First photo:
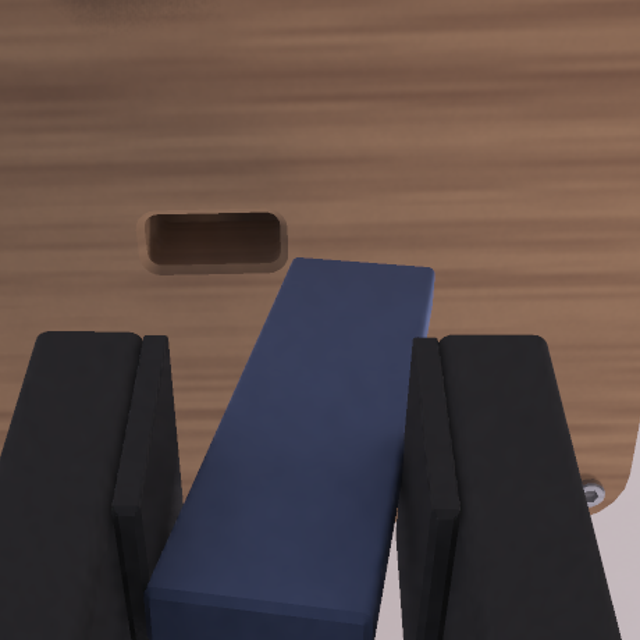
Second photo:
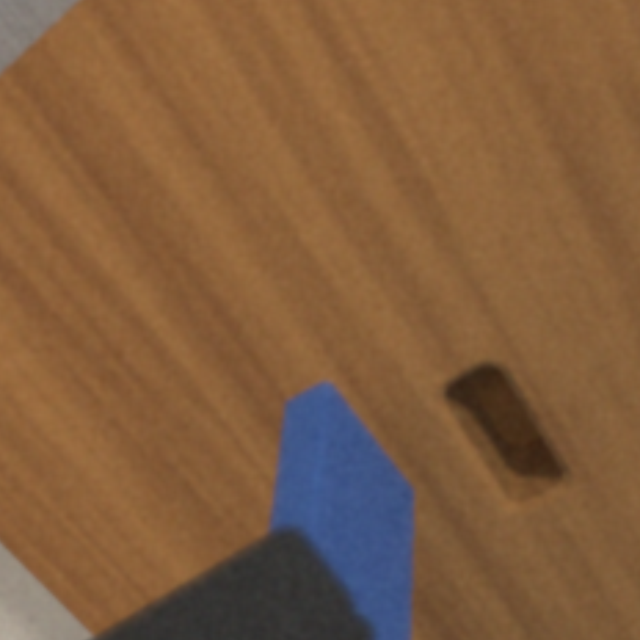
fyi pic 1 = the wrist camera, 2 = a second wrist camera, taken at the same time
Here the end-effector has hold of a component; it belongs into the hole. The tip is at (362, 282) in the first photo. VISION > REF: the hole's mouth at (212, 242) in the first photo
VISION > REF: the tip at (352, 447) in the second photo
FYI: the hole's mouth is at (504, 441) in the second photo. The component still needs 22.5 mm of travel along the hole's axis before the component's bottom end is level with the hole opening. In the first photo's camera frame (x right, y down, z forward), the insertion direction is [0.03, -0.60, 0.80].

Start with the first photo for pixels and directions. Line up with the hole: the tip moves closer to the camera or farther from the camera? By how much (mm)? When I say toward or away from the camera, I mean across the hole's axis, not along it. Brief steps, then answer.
The first photo: tip at (362, 282), hole at (212, 242)
The second photo: tip at (352, 447), hole at (504, 441)
Let g be the gap along the axis, d the offset away from the first photo's camera, and s the offset to the right in the first photo
s ≈ 17.2 mm
In the first photo it looks 1.2 mm out along the axis: 0.44 g + 0.89 d - 0.12 s = 1.2
In the second photo it looks -0.4 mm out along the axis: 0.48 g - 0.34 d - 0.81 s = -0.4
Solving: g = 22.8 mm, d = -7.6 mm
Answer: farther, 7.6 mm

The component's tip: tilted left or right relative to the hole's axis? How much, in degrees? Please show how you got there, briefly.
Tip at (362, 282)
50 mm back along its center line: (271, 580)
If it were straight, that would be at (385, 624)
The difference has a component of 117.0 px left
At about 14.62 px/mm, that's 117.0 / 14.62 = 8.0 mm
Its tail end leans asin(8.0 / 50) = 9° that way, so its tip points right
Answer: right, 9°

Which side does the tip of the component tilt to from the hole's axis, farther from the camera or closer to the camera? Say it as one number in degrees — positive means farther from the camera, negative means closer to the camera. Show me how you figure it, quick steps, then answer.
If it were straight, the component would be seen about 28° from end-on
It's seen about 25° from end-on
Its tail end leans 28 - 25 = 3° closer to the camera, so its tip points farther from the camera
Answer: 3

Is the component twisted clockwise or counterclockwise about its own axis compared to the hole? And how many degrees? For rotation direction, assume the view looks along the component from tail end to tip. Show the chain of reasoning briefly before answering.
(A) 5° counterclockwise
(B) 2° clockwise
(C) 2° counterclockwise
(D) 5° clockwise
Across its tip, its midline runs from (297, 277) to (428, 287)
Matched to the hole, that would run from (297, 279) to (429, 285)
So it's rolled about 2° clockwise
Answer: B
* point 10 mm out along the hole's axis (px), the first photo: (206, 280)
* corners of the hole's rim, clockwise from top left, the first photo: (142, 218), (279, 215), (281, 266), (147, 268)
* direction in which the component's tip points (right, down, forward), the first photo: [0.18, -0.54, 0.82]
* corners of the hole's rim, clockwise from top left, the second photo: (437, 396), (494, 362), (568, 484), (514, 512)
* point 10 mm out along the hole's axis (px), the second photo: (505, 490)
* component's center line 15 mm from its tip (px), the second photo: (343, 565)
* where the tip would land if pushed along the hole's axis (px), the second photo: (369, 336)
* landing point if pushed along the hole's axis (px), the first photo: (356, 193)

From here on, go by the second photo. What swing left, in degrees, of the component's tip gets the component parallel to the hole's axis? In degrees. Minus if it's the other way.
-2

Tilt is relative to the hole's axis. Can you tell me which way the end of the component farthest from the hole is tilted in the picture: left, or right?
Right
